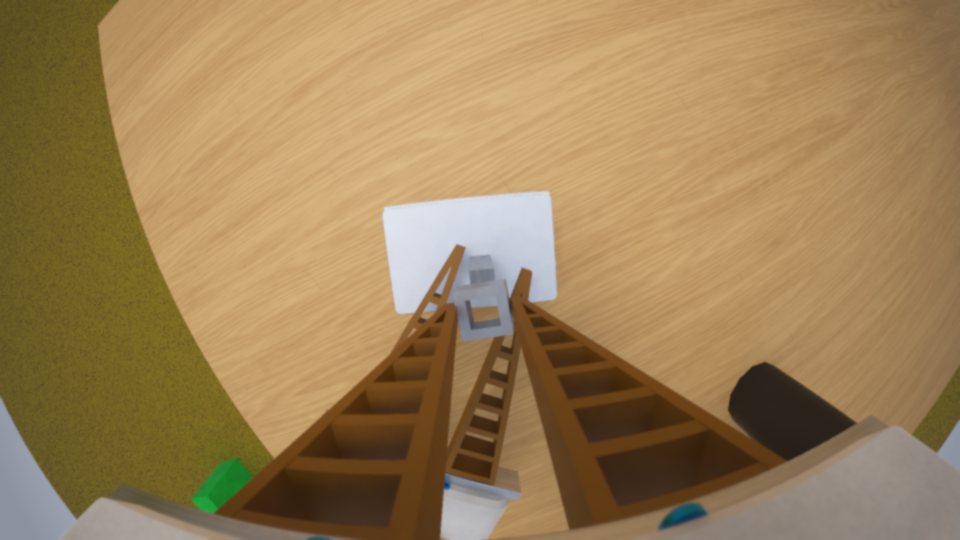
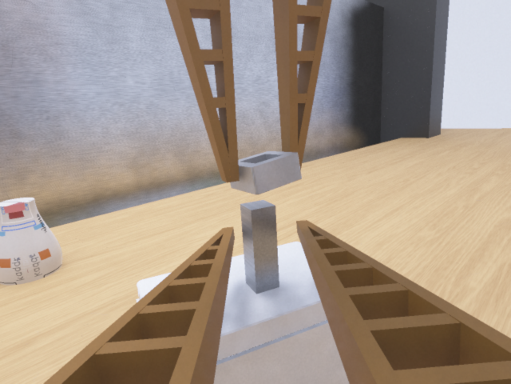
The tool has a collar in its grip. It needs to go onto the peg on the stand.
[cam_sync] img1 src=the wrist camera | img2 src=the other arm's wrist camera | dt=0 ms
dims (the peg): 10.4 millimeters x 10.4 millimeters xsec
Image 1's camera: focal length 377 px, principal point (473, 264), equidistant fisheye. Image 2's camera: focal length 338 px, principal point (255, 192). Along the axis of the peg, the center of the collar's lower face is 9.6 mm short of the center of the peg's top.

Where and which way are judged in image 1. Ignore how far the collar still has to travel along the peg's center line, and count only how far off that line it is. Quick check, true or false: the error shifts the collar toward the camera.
False

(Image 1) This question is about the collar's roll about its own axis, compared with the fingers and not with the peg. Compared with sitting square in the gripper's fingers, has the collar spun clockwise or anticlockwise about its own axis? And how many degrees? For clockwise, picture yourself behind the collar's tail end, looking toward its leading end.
6° anticlockwise

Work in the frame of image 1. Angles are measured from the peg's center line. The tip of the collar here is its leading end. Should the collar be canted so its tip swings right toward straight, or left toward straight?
Left

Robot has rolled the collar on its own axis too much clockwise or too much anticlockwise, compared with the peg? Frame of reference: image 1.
anticlockwise

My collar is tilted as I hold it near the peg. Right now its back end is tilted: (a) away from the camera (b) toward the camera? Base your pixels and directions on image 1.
b

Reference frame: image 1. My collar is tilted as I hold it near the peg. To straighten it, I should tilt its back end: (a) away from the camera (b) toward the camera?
a
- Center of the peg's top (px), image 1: (482, 281)
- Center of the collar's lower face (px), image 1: (485, 306)
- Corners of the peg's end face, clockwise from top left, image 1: (468, 270), (494, 268), (496, 292), (471, 295)
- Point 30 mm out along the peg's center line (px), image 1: (484, 303)
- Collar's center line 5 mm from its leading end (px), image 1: (484, 309)
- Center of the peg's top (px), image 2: (257, 204)
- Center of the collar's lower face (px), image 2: (265, 183)
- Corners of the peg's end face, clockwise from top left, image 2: (240, 204), (263, 199), (275, 205), (250, 210)
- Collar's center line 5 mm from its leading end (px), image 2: (263, 170)
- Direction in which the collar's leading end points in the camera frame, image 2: [0.19, 0.95, 0.26]
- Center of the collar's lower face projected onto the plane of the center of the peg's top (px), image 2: (267, 209)
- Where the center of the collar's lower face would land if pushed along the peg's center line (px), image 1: (485, 299)
